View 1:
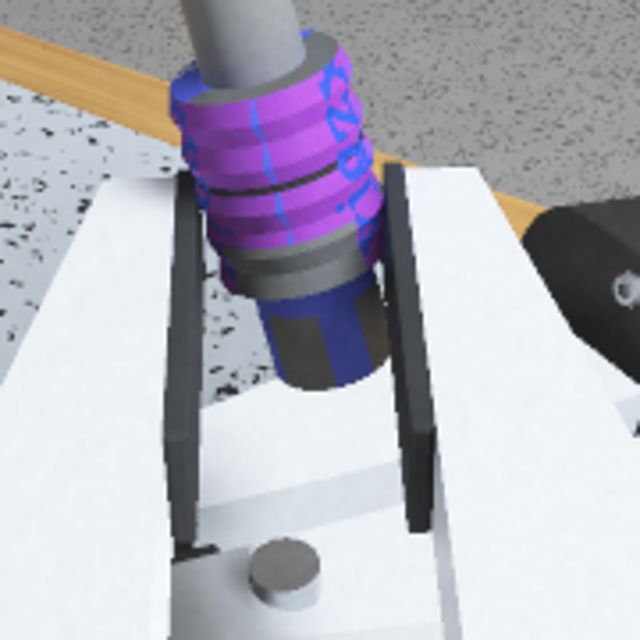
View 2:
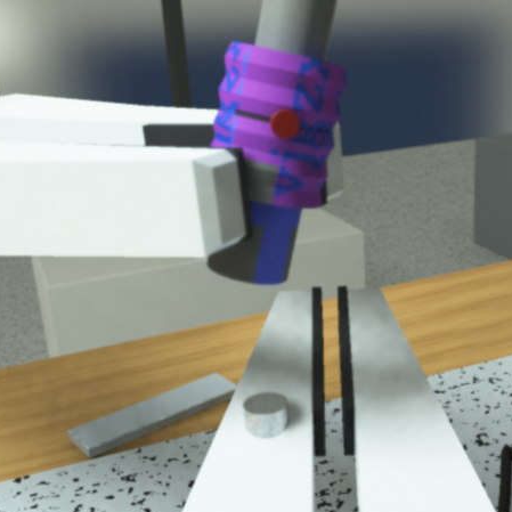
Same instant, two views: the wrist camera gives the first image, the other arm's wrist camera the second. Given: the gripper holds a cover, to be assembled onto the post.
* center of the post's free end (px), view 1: [284, 564]
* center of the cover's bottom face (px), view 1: [335, 357]
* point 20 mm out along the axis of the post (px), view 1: [279, 429]
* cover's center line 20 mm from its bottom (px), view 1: [288, 188]
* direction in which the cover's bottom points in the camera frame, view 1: [0.24, 0.89, 0.38]
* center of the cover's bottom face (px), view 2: [247, 272]
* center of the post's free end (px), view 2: [265, 403]
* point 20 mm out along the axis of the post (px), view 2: [256, 296]
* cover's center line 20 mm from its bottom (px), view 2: [271, 145]
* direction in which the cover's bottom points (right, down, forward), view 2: [-0.21, 0.95, 0.22]
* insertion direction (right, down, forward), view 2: [0.04, 0.94, 0.33]
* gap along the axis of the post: 26.7 mm
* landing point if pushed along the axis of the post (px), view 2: [260, 423]
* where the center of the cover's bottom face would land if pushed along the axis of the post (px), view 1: [338, 541]
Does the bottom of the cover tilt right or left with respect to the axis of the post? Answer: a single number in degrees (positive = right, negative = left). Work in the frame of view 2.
-15
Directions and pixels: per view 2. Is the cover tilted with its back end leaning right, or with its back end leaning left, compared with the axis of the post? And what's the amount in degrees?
15° right
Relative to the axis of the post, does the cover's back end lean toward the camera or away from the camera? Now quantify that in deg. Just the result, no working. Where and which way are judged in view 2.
4° away
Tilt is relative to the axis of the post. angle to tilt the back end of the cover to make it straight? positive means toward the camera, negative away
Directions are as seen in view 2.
+4°
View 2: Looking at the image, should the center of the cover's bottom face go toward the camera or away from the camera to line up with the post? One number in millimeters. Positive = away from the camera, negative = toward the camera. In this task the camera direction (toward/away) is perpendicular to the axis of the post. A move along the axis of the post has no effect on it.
6.8
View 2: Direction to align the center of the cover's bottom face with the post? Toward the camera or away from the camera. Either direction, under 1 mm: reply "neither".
away
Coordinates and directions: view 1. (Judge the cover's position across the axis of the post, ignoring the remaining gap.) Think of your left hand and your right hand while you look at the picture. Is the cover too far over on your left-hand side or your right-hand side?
It's too far over on the right-hand side.
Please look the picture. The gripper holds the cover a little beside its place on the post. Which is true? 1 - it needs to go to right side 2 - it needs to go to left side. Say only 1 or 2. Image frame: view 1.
2
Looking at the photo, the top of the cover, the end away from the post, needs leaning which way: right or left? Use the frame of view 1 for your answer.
right
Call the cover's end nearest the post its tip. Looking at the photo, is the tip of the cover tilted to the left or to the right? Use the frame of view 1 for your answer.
To the right.
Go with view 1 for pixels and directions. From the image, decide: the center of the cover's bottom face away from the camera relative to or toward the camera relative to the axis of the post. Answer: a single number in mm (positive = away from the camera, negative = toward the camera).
3.2
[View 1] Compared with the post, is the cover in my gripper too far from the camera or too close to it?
It's too far from the camera.
